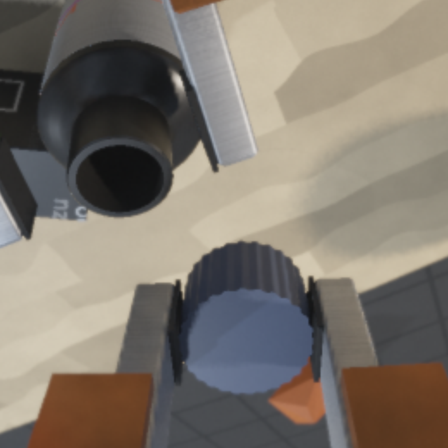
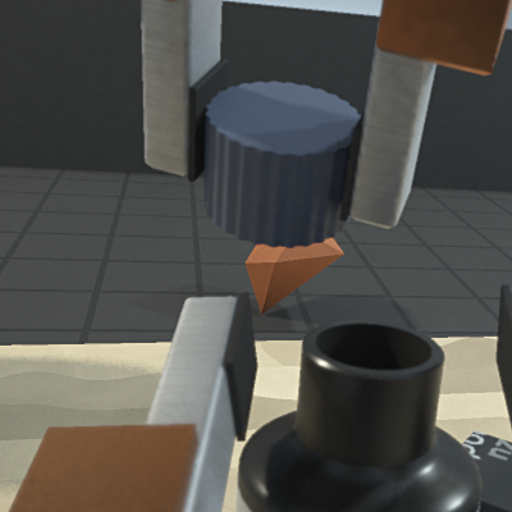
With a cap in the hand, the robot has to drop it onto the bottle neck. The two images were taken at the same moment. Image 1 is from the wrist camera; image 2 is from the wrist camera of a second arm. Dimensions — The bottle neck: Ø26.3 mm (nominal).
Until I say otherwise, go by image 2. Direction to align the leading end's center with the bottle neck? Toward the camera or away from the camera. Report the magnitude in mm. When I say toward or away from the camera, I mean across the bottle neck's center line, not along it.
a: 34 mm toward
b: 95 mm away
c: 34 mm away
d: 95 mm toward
a
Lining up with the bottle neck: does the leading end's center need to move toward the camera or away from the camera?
toward
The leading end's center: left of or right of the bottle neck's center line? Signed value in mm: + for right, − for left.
-21
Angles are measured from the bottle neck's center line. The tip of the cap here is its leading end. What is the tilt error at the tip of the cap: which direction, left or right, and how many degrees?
Left, 3°
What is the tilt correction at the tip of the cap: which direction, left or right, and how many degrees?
Right, 3°
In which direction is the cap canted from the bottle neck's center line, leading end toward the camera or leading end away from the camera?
away
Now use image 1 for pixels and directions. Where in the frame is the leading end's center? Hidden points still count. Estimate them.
(244, 293)
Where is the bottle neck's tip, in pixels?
(119, 180)
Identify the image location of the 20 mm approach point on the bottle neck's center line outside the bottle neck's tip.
(119, 239)
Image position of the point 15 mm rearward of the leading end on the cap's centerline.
(245, 328)
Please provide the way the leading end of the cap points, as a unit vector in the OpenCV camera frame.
[-0.01, -0.54, 0.84]
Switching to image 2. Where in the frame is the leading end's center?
(278, 205)
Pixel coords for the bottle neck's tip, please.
(373, 345)
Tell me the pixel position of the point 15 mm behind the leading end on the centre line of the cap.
(283, 143)
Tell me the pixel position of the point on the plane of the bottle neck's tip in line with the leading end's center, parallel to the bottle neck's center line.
(273, 277)
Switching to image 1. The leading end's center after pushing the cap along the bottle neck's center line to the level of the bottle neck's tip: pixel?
(236, 247)
